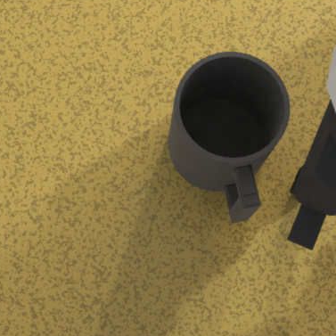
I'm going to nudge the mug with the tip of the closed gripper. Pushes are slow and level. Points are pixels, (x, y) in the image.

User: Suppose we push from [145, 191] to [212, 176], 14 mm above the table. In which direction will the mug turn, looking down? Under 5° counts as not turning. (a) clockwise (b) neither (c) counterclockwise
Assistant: c
